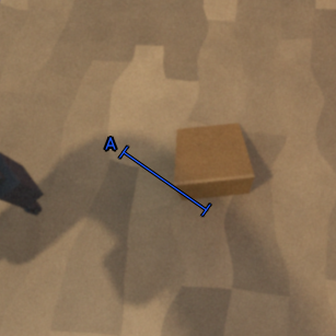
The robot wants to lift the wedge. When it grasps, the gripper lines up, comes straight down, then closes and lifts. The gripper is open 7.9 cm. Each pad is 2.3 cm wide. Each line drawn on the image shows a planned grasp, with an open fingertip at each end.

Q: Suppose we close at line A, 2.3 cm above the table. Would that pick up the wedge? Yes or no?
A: No
